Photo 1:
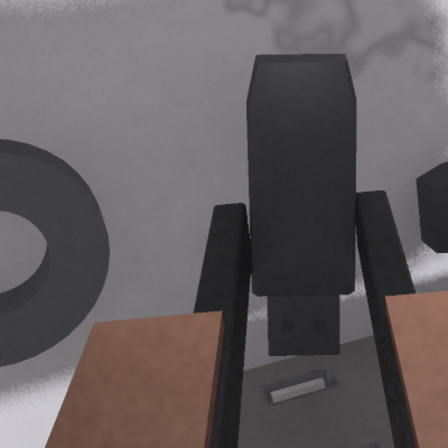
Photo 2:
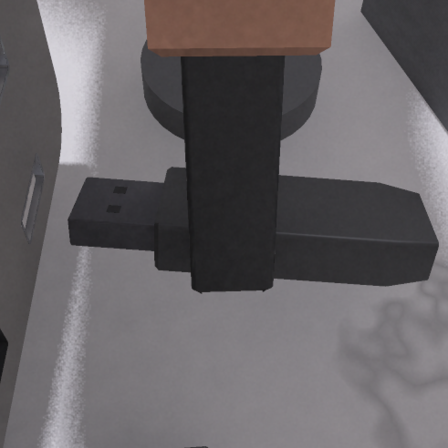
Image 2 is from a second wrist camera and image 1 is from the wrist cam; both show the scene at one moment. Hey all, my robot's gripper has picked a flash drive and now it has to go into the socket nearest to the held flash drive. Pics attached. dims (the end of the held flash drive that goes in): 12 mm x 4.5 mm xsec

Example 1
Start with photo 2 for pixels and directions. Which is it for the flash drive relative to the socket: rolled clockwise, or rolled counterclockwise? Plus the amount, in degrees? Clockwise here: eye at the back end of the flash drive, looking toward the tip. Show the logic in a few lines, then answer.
Across its tip, its midline runs from [77, 196] to [79, 222]
Matched to the socket, that would run from [75, 199] to [80, 219]
So it's rolled about 20° clockwise
So: clockwise, 20°
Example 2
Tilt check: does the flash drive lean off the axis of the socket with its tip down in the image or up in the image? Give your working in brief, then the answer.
Tip at [78, 209]
50 mm back along its center line: [420, 235]
If it were straight, that would be at [419, 216]
The difference has a component of 18.2 px down in the image
At about 6.78 px/mm, that's 18.2 / 6.78 = 2.7 mm
Its back end leans asin(2.7 / 50) = 3° that way, so its tip points up in the image
So: up
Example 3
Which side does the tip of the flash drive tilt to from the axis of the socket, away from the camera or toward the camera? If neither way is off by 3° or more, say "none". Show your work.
If it were straight, the flash drive would be seen about 78° from end-on
It's seen about 77° from end-on
Its back end leans 78 - 77 = 1° toward the camera, so its tip points away from the camera
So: none
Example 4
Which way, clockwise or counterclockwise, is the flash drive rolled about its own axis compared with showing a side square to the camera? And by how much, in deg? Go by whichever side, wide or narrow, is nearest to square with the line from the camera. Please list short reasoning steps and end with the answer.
Across its tip, its midline runs from [77, 196] to [79, 222]
Square to the camera, that would run from [79, 194] to [77, 225]
So it's rolled about 33° counterclockwise
So: counterclockwise, 33°
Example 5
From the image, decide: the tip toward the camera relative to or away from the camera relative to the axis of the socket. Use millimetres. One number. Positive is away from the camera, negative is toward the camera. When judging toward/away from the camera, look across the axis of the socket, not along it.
-0.3
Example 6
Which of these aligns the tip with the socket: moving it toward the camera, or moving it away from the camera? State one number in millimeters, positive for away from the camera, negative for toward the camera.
+0.3
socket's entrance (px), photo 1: [299, 386]
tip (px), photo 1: [303, 348]
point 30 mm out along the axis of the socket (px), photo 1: [289, 226]
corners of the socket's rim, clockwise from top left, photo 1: [261, 387], [326, 369], [337, 384], [270, 404]
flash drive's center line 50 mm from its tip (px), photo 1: [300, 60]
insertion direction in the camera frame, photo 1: [0.05, 0.95, 0.30]
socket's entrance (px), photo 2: [33, 197]
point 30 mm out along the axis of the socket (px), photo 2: [240, 202]
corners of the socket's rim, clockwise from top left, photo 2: [36, 155], [43, 176], [29, 241], [21, 221]
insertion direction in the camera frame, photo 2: [-1.00, -0.02, -0.04]
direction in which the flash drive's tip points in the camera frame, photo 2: [-1.00, -0.07, -0.03]
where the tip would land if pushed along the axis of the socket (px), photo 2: [32, 208]
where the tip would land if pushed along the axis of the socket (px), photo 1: [305, 381]
